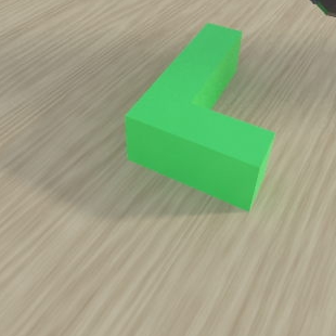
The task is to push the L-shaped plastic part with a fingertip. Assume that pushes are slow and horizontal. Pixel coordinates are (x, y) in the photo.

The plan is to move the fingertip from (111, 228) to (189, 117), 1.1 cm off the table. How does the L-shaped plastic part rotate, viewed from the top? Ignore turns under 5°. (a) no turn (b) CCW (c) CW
a
